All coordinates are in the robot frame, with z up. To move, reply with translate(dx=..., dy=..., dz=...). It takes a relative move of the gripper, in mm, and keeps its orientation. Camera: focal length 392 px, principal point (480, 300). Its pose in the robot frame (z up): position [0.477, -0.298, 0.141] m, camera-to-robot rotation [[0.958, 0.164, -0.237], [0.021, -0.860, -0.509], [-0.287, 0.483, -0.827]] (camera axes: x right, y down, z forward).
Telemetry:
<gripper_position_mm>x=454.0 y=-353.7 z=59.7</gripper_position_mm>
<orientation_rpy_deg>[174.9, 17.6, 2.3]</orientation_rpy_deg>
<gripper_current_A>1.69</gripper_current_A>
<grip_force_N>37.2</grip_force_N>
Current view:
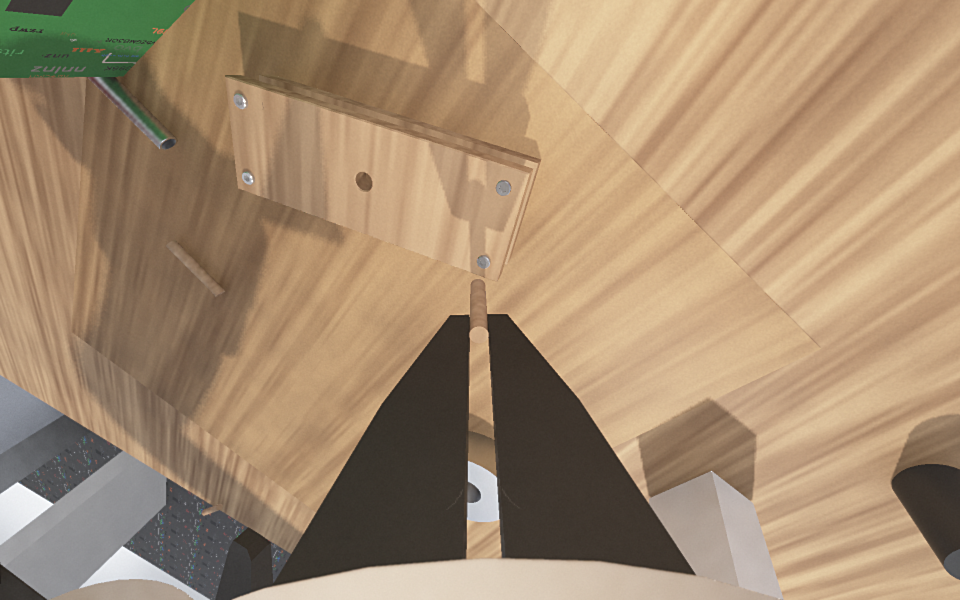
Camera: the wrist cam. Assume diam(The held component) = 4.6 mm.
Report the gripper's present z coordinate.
59.7
